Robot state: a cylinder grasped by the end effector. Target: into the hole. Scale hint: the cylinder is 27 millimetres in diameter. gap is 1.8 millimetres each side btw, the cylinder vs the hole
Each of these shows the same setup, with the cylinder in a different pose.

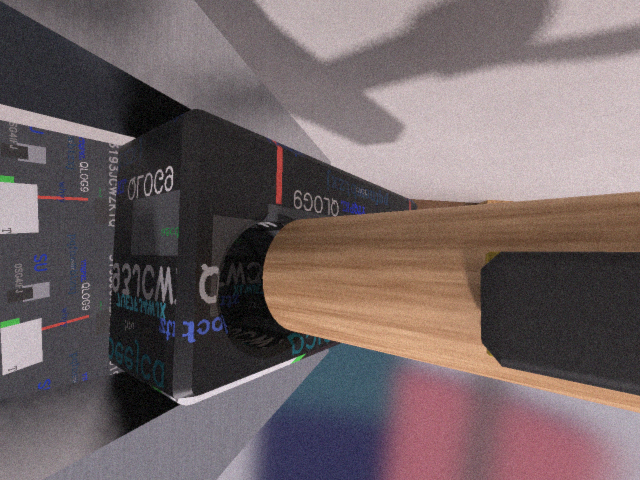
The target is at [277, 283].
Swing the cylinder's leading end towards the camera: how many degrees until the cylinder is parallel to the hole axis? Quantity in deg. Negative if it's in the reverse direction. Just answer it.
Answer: 2
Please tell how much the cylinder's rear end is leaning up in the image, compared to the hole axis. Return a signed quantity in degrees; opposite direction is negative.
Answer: 0
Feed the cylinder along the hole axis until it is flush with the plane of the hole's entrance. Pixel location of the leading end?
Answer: [290, 273]

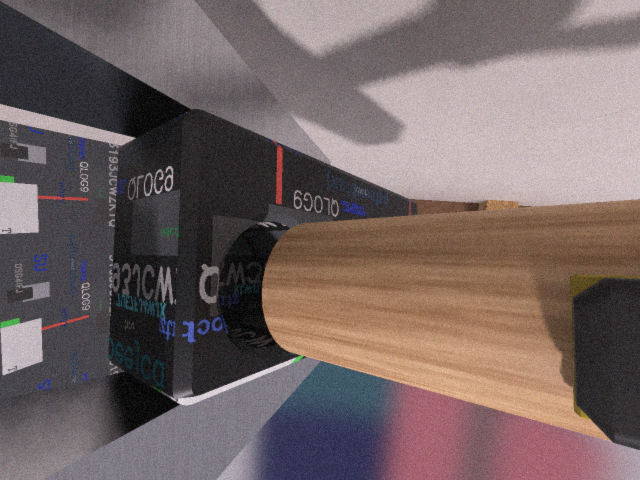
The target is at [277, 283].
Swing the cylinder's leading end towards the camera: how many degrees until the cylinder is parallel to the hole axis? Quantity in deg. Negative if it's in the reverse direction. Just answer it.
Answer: 0
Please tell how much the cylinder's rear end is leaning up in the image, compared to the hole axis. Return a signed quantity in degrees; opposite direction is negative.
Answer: 0
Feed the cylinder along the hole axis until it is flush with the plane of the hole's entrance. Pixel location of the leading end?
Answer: [269, 282]

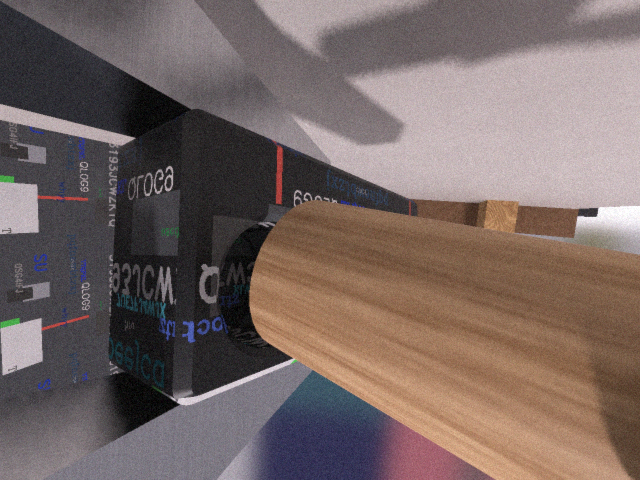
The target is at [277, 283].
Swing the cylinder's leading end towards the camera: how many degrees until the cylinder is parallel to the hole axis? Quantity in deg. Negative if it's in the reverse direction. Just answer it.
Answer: -2
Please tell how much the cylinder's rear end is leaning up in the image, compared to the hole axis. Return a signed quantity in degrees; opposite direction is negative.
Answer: -13
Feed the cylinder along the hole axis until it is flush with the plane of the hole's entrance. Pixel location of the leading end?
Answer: [245, 268]

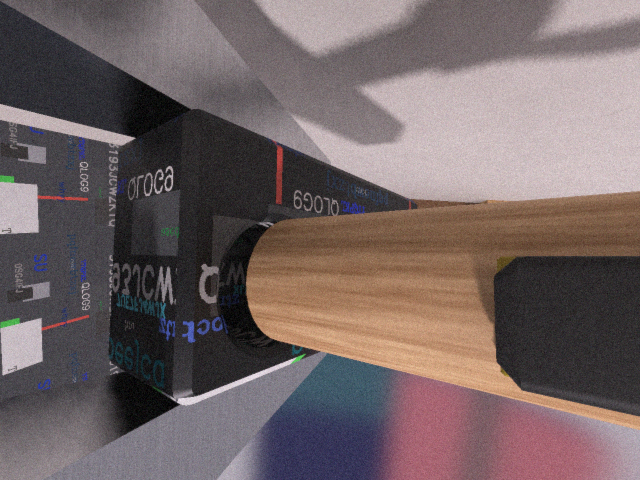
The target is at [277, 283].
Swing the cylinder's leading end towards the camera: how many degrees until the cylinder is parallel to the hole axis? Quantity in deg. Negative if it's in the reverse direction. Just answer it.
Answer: -1
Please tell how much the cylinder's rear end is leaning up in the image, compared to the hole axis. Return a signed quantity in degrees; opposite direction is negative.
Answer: 0
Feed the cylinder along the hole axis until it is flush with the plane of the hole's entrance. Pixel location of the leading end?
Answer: [273, 277]

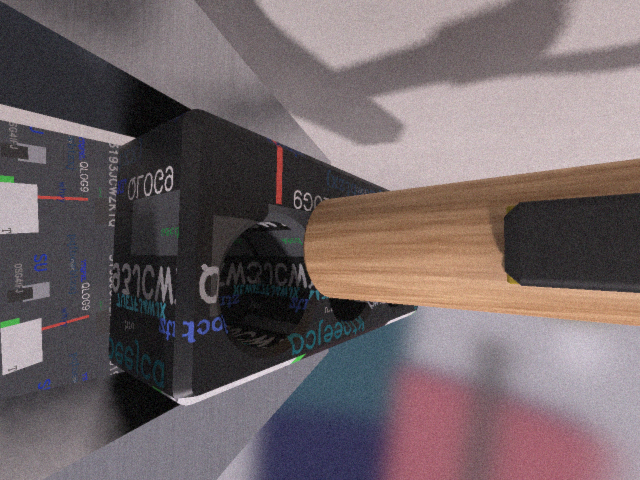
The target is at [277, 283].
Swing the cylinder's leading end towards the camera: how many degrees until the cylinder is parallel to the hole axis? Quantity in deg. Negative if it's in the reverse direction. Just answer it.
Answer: -2
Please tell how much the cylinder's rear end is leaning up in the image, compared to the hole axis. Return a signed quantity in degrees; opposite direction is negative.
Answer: 1
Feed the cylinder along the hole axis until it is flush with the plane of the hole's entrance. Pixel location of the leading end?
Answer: [318, 248]
